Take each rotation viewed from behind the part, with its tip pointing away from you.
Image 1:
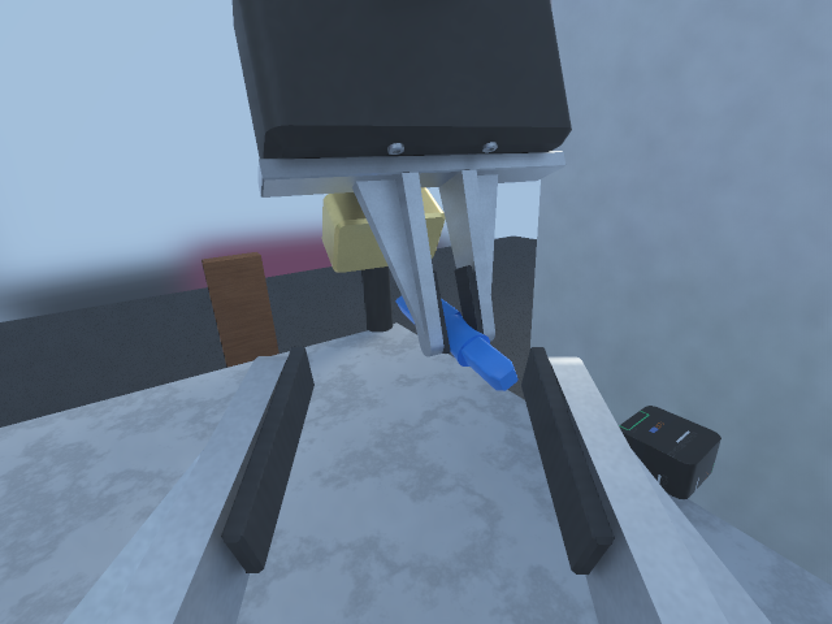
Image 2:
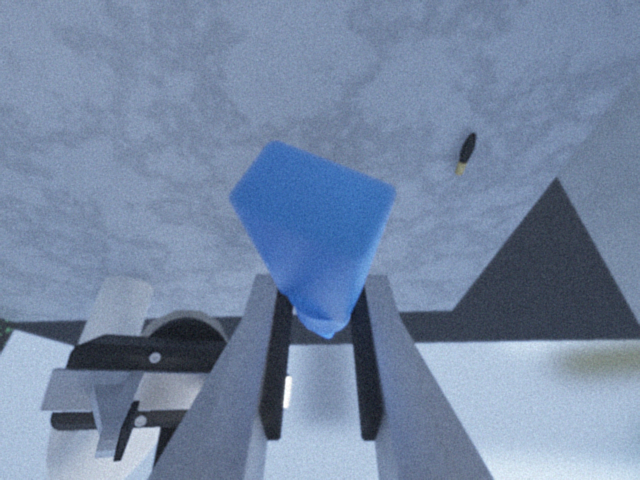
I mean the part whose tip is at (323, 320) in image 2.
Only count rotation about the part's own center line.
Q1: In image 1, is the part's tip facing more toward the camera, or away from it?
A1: Toward
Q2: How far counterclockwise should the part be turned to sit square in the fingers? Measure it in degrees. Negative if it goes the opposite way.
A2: 27.1
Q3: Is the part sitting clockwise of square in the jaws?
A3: Yes
